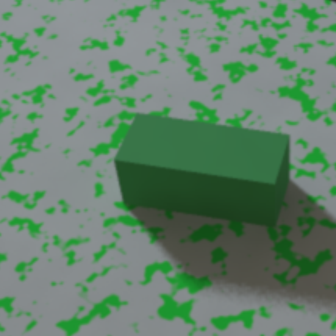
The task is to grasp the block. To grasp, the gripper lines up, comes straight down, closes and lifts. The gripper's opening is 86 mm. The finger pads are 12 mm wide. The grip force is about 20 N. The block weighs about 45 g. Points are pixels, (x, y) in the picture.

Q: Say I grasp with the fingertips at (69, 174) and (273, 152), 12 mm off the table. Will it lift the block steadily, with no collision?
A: No.
